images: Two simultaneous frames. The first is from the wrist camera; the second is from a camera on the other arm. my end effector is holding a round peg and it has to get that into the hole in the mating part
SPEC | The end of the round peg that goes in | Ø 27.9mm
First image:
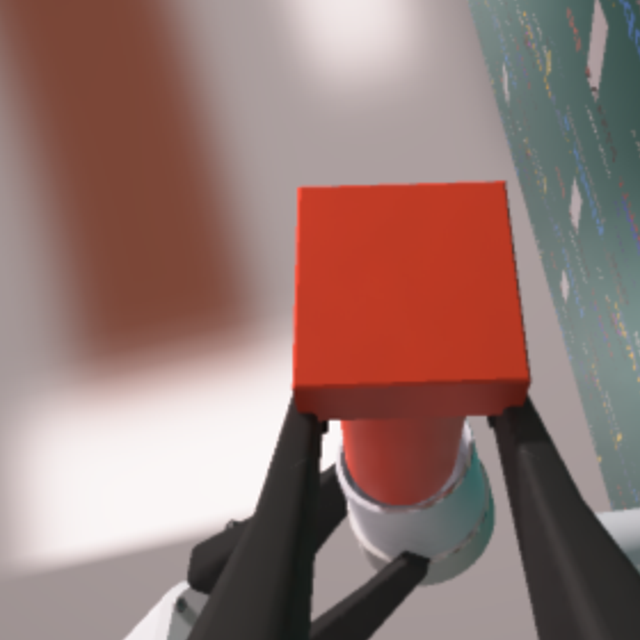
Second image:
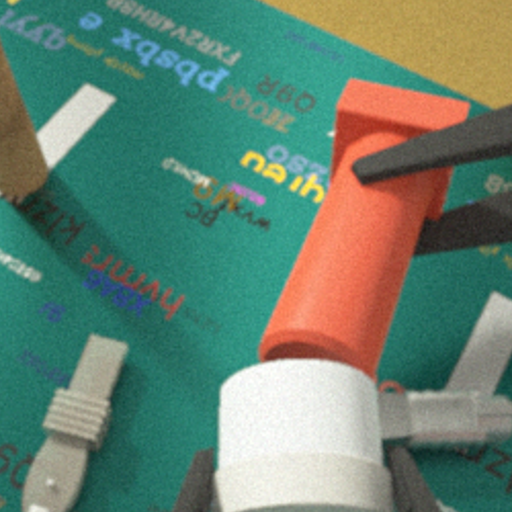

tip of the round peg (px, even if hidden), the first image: (401, 448)
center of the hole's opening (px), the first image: (404, 448)
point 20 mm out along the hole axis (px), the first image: (388, 399)
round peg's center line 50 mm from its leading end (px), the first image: (403, 377)
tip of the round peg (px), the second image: (311, 374)
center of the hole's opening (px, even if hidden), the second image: (298, 393)
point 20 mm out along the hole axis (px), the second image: (295, 317)
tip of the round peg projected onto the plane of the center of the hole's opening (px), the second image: (312, 393)
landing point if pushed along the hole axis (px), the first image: (404, 459)
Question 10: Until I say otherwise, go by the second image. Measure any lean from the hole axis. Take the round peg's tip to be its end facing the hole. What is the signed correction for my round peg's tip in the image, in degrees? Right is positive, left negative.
19°
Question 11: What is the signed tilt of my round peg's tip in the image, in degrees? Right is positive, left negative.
-19°
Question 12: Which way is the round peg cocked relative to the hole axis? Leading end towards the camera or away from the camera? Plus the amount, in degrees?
towards, 12°
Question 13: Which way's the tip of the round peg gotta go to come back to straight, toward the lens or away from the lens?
Away
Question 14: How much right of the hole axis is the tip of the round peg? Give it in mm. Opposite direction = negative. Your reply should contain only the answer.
3.3
